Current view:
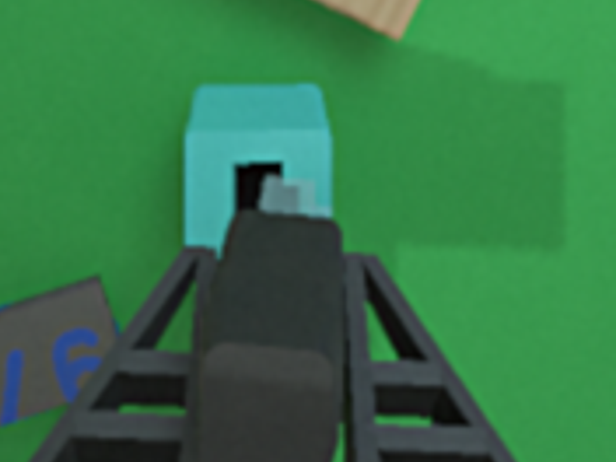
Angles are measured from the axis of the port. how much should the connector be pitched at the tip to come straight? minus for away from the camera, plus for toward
+4°
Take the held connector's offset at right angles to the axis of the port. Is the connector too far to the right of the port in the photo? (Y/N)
Y
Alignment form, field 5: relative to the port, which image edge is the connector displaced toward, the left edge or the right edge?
Right edge
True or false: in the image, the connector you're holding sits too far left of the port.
False
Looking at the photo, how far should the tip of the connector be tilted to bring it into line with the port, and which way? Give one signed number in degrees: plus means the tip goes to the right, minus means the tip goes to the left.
-5°
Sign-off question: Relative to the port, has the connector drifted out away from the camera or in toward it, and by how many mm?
Out away from the camera, 1.1 mm
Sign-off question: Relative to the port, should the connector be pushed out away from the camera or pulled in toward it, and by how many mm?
In toward the camera, 1.1 mm
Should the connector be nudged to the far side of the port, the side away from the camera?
No
